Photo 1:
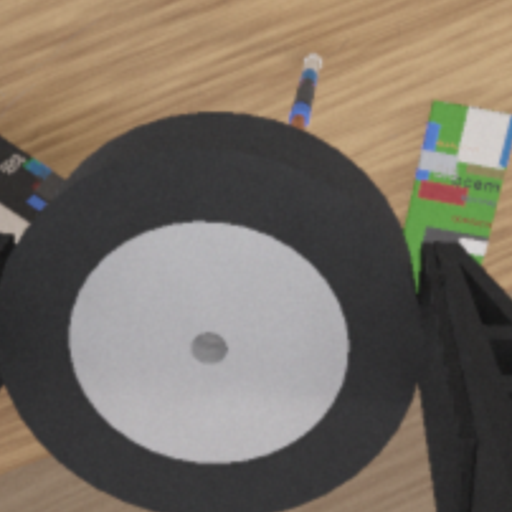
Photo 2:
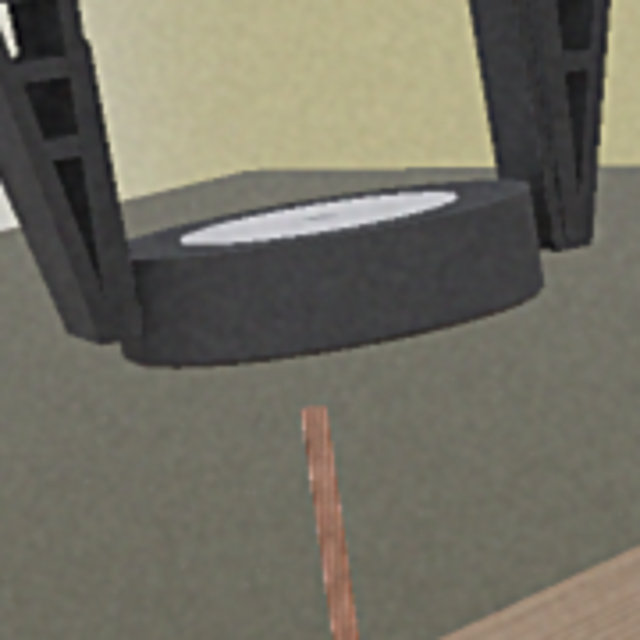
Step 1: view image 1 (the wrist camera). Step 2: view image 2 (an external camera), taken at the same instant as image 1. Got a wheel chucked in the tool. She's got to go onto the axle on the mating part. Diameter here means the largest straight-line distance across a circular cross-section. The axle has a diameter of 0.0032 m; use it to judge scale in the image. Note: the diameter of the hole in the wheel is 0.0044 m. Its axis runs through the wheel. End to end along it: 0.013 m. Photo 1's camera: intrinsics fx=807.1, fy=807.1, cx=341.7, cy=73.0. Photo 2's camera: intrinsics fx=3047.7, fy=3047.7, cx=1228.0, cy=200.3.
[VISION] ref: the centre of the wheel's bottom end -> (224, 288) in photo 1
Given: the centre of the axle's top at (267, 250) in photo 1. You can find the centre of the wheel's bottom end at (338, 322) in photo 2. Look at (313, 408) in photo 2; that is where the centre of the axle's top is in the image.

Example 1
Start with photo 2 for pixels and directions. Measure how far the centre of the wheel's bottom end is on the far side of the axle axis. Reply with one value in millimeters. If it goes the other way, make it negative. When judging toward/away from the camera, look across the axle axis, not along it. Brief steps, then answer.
Photo 2: leading end at (338, 322), axle at (313, 408)
Photo 1: leading end at (224, 288), axle at (267, 250)
Let g be the gap along the axis, d the offset away from photo 2's camera, and s the offset to the right in photo 2
s ≈ 4.3 mm
In photo 2 it looks 10.0 mm out along the axis: 0.98 g + 0.2 d = 10.0
In photo 1 it looks 6.2 mm out along the axis: 0.45 g + 0.89 d - 0.07 s = 6.2
Solving: g = 9.7 mm, d = 2.4 mm
Answer: +2.4
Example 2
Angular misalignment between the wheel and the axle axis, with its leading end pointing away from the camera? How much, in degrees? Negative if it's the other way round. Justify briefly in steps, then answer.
If it were straight, the wheel would be seen about 80° from end-on
It's seen about 82° from end-on
Its back end leans 82 - 80 = 2° further from the camera, so its leading end points nearer to the camera
Answer: -2
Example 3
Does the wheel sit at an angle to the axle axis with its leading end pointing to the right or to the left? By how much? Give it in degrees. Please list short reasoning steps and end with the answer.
Leading end at (338, 322)
10 mm back along its center line: (324, 243)
If it were straight, that would be at (327, 243)
The difference has a component of 2.8 px to the left
At about 8.44 px/mm, that's 2.8 / 8.44 = 0.3 mm
Its back end leans asin(0.3 / 10) = 2° that way, so its leading end points to the right
Answer: 2° right
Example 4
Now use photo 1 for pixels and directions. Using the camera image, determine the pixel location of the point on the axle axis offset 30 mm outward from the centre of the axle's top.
(238, 372)
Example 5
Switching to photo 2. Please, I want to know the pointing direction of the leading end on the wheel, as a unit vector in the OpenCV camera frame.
[0.13, 0.98, 0.14]
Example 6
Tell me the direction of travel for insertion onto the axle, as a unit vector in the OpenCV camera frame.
[0.09, 0.98, 0.16]
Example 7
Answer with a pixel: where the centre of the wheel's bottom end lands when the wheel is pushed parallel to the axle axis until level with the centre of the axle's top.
(348, 399)
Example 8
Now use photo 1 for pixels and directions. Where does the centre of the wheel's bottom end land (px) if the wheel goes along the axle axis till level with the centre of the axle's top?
(235, 255)
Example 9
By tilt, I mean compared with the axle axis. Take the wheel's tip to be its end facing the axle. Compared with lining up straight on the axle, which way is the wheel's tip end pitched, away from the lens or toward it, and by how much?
Toward the lens, 2°
